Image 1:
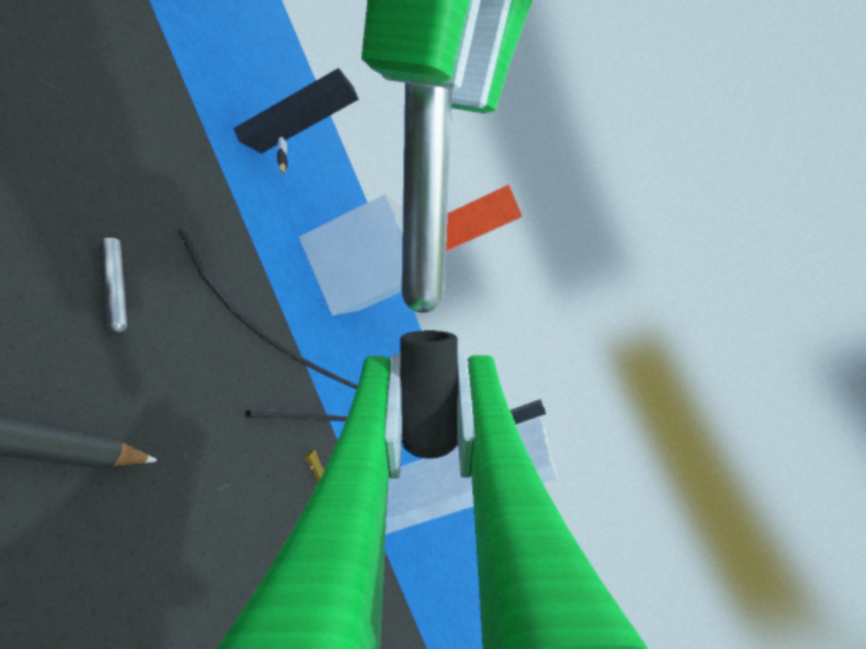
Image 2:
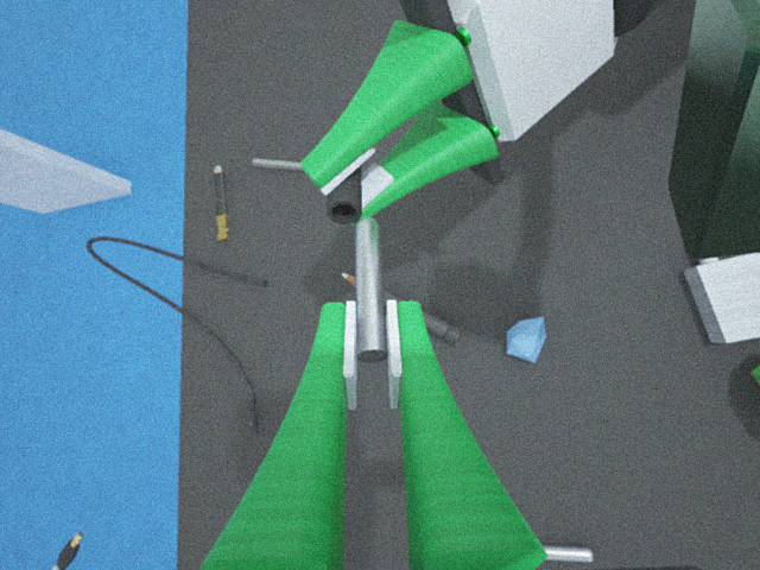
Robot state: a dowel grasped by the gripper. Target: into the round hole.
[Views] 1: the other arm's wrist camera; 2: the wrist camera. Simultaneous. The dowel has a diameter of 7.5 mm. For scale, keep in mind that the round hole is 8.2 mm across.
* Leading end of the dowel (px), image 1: (422, 312)
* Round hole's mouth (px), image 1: (428, 336)
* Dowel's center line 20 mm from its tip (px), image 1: (425, 195)
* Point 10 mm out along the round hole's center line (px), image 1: (428, 285)
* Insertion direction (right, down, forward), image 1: [0.01, 0.98, 0.20]
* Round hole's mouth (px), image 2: (344, 213)
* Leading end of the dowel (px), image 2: (367, 221)
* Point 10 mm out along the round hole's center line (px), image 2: (343, 236)
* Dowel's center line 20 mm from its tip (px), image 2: (369, 272)
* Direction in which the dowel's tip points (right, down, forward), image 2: [-0.05, -0.81, 0.59]
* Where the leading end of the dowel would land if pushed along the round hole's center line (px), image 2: (366, 206)
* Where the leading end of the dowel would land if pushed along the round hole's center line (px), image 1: (422, 345)
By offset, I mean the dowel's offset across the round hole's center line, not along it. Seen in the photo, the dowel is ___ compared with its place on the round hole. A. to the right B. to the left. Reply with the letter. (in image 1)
B
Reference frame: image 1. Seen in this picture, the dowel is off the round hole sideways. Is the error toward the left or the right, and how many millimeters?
Toward the left, 1.2 mm
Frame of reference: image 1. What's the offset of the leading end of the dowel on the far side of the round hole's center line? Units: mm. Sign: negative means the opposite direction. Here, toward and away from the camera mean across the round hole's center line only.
-7.6
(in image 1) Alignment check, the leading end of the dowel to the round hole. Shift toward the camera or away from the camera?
Away
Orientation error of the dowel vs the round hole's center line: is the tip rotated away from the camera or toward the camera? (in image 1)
Away
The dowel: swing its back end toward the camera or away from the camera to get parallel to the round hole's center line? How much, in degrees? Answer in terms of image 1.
2° away
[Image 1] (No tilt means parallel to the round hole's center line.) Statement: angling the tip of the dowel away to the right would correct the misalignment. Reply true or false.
true
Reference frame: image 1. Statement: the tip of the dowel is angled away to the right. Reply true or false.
false
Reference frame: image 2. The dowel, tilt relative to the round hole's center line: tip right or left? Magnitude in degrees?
1° left
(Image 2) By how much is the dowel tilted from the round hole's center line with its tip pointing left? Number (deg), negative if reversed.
+1
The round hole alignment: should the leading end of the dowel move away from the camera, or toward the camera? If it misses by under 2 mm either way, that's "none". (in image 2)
Away
